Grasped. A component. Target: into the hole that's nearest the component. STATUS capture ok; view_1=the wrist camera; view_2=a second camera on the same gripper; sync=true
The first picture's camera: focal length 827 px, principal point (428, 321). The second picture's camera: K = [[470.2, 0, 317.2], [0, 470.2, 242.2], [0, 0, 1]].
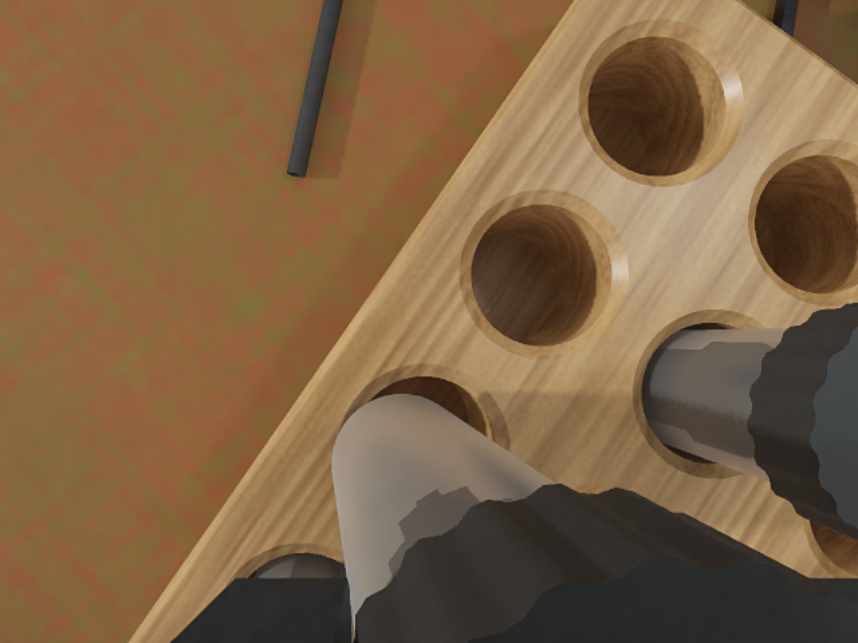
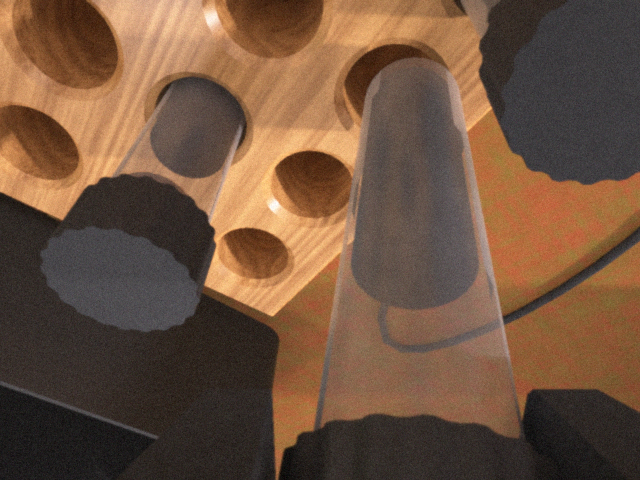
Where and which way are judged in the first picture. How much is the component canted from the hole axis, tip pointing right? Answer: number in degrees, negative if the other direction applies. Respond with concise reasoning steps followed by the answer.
Tip at (400, 461)
50 mm back along its center line: (470, 573)
If it were straight, that would be at (417, 559)
The difference has a component of 53.5 px right
At about 13.05 px/mm, that's 53.5 / 13.05 = 4.1 mm
Its back end leans asin(4.1 / 50) = 5° that way, so its tip points left
Answer: -5
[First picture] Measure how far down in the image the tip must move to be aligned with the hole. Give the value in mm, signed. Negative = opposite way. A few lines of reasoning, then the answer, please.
Tip at (400, 461), hole at (424, 450)
Gap along the axis ≈ 3.9 mm
Pushed straight in, it lands at (399, 457)
Its miss has a component of 6.9 px down in the image
Scale that way ≈ 7.09 px/mm
Offset = 6.9 / 7.09 = 1.0 mm
Answer: -1.0
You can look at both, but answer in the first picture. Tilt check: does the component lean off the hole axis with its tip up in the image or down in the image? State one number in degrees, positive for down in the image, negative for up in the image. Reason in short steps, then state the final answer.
Tip at (400, 461)
50 mm back along its center line: (470, 573)
If it were straight, that would be at (417, 559)
The difference has a component of 15.7 px down in the image
At about 13.15 px/mm, that's 15.7 / 13.15 = 1.2 mm
Its back end leans asin(1.2 / 50) = 1° that way, so its tip points up in the image
Answer: -1
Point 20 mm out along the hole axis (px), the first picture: (433, 473)
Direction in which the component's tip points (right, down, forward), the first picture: [-0.14, 0.00, 0.99]
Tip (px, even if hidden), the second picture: (411, 102)
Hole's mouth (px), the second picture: (392, 97)
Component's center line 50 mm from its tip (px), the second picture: (413, 281)
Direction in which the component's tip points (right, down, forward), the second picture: [0.14, -0.66, 0.74]
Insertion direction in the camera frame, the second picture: [0.06, -0.68, 0.73]
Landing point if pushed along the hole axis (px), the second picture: (410, 93)
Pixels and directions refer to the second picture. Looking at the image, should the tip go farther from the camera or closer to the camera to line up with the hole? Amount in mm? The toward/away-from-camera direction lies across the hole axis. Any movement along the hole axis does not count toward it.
0.0 mm
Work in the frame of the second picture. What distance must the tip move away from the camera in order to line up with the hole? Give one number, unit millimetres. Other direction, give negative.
0.0
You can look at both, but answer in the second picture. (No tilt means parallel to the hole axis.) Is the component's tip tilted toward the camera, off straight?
No.
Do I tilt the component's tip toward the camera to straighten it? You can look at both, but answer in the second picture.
Yes.
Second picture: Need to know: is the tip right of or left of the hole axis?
Right
